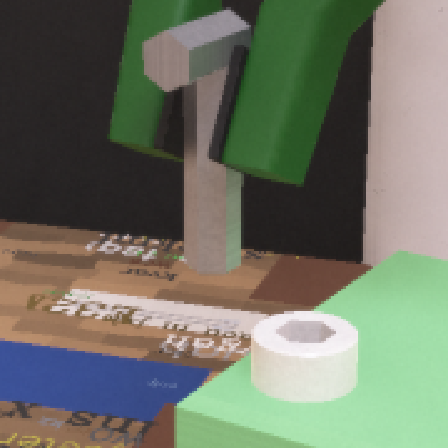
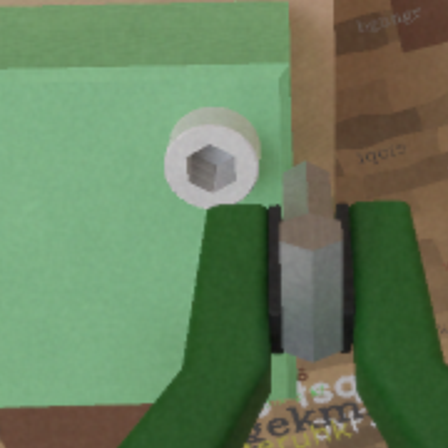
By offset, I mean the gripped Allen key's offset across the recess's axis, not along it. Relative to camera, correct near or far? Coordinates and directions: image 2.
Far
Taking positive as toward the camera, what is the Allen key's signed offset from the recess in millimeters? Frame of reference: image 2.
+2.3 mm
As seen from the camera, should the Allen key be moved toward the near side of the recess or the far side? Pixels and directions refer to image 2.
far
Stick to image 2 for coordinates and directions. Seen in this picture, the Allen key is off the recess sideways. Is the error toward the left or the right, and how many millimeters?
Toward the right, 15.3 mm
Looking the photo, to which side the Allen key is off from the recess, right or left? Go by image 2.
Right
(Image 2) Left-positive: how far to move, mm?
15.3 mm
